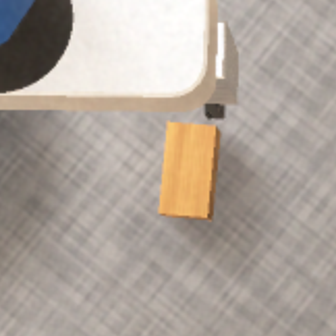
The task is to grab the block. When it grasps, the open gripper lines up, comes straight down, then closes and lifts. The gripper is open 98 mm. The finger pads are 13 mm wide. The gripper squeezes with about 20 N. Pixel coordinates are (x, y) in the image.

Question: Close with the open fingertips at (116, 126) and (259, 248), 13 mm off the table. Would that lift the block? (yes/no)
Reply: yes
